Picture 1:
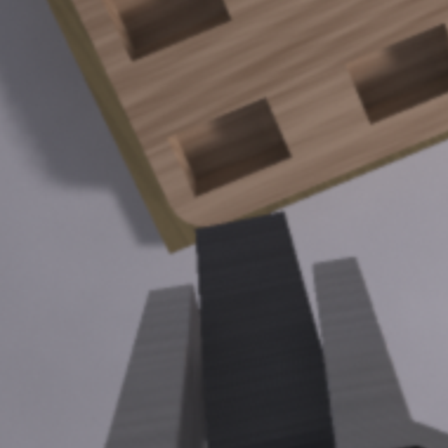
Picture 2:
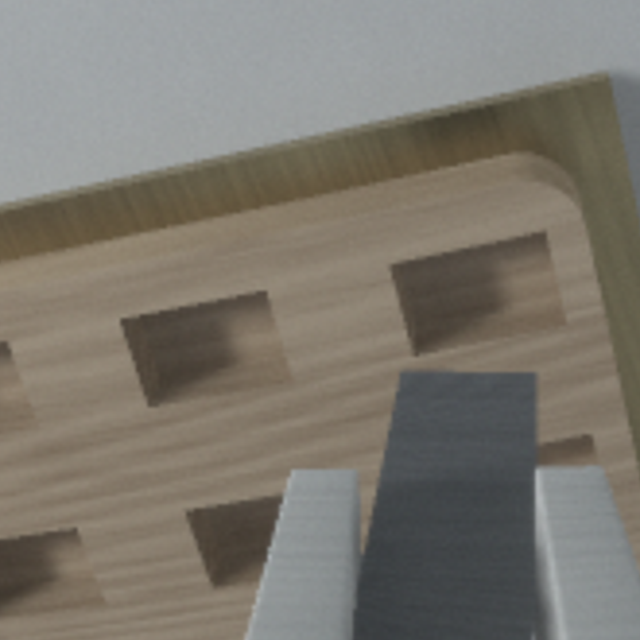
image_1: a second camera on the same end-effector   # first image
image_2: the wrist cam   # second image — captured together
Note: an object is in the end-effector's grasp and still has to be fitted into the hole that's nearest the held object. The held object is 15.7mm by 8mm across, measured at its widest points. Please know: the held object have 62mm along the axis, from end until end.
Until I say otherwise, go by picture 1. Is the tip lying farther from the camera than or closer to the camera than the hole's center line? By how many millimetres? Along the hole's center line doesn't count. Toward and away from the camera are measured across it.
farther, 2.3 mm
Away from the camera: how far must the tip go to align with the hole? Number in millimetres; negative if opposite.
-2.3
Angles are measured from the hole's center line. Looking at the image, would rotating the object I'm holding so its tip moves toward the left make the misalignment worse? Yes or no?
Yes
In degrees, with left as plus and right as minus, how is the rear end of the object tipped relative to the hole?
-2°
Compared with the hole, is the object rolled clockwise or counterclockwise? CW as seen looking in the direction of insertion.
clockwise
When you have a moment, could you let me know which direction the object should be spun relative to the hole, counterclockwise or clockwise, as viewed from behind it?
Counterclockwise
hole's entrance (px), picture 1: (230,147)
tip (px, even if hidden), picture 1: (243,238)
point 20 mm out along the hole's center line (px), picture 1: (231,185)
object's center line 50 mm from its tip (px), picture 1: (272,411)
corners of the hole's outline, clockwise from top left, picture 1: (167,138), (265,97), (292,157), (195,197)
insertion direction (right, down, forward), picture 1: [-0.07, -0.22, 0.97]
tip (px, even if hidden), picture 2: (469,399)
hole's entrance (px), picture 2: (478,295)
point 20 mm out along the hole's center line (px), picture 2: (479,354)
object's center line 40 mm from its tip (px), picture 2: (449,590)
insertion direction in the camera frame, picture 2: [0.00, -0.24, 0.97]
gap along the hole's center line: 38.1 mm
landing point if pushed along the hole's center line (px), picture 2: (469,278)
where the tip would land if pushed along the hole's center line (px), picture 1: (238,157)
